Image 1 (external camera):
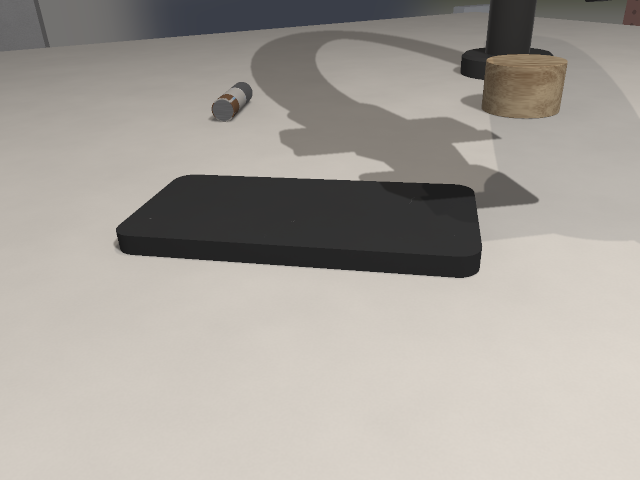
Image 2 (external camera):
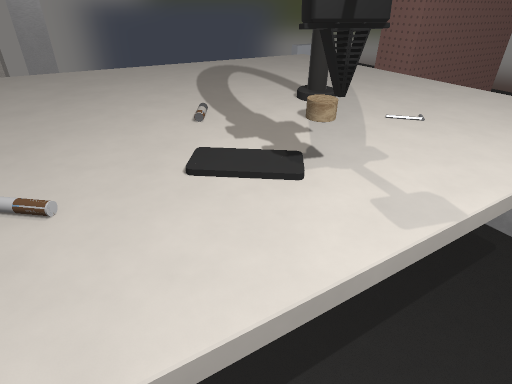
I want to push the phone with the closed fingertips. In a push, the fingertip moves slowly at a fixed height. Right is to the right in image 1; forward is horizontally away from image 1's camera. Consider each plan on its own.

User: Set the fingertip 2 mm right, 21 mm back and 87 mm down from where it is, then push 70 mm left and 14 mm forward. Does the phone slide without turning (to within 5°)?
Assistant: Yes

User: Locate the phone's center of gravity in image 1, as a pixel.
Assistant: [303, 217]

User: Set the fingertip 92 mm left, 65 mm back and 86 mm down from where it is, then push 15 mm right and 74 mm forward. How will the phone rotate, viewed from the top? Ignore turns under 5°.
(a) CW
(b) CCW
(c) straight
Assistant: b

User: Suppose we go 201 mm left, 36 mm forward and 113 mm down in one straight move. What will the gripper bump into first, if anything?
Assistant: The phone
